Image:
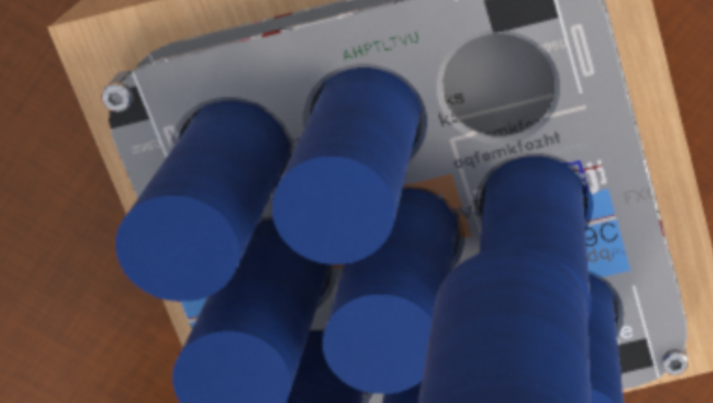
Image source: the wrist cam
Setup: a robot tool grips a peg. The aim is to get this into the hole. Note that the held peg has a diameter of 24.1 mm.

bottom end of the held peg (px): (510,312)
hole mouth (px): (498,87)
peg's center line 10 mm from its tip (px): (508,355)
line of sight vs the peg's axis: 37.6 deg
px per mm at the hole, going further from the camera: 3.9
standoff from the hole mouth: 88.3 mm
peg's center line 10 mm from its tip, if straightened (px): (509,352)
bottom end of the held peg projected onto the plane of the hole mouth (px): (520,87)

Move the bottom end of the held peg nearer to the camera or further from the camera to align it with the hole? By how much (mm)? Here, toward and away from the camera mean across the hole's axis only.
0.5 mm further

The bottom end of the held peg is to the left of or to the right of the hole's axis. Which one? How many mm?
5.1 mm right

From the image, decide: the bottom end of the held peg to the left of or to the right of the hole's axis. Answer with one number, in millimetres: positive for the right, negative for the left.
5.1

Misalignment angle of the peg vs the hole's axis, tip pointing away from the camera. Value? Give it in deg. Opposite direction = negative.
-3.0

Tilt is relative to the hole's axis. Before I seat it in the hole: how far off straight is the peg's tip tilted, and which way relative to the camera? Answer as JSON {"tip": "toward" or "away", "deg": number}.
{"tip": "toward", "deg": 3.0}
